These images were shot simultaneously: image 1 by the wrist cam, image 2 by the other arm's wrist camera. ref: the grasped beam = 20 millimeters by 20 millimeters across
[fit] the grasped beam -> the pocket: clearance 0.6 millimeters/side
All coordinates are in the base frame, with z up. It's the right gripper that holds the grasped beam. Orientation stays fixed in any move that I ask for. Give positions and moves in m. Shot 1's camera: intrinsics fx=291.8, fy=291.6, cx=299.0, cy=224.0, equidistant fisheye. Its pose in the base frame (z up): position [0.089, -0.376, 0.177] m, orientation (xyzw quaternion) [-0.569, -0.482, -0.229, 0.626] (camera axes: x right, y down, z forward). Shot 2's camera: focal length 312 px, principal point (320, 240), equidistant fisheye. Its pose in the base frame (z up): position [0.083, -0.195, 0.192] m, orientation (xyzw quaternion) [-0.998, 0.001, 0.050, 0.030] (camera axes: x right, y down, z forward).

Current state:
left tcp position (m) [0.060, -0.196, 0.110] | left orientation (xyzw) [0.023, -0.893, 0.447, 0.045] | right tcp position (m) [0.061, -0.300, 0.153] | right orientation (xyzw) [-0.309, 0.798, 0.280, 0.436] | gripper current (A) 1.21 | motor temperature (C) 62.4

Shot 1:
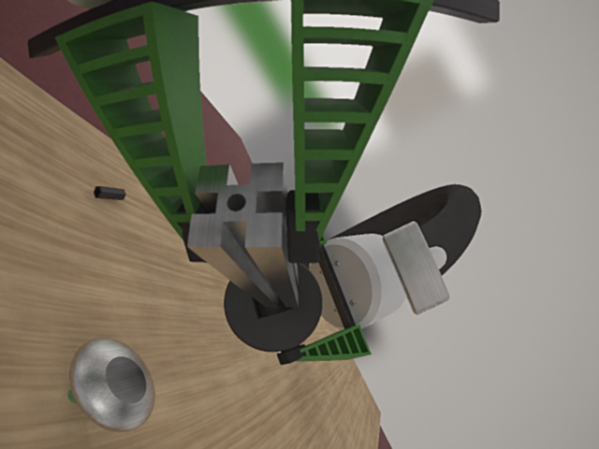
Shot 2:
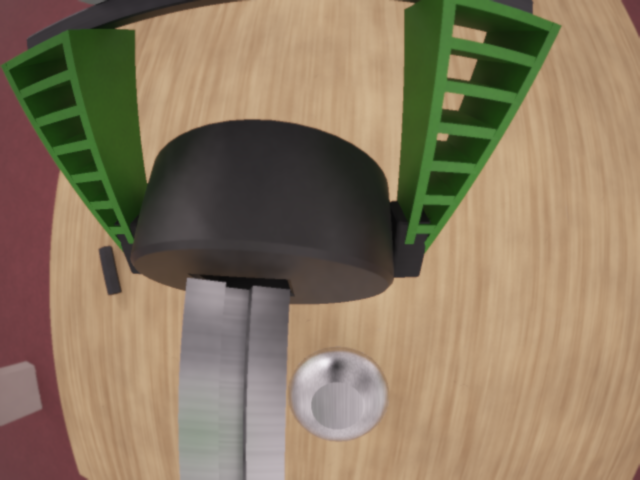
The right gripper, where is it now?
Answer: [0.061, -0.300, 0.153]
